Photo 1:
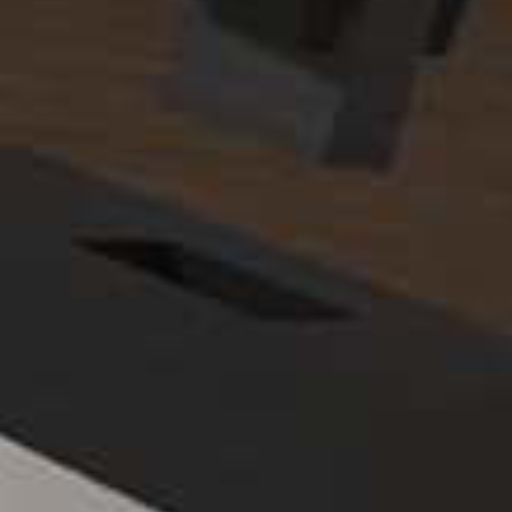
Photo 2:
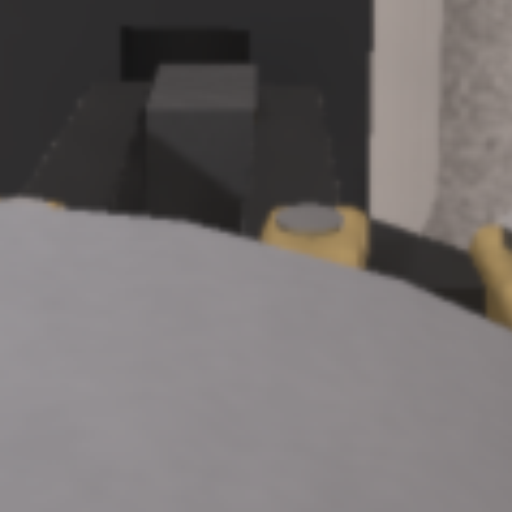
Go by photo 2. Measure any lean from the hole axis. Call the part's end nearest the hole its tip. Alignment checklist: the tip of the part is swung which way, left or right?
left

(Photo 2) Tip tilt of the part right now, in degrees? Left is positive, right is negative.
+2°

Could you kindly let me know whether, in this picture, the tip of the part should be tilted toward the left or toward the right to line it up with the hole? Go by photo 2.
The tip should be tilted toward the right.

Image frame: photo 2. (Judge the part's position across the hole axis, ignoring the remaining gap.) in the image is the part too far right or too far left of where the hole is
too far right

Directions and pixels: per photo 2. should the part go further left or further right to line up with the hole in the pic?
further left
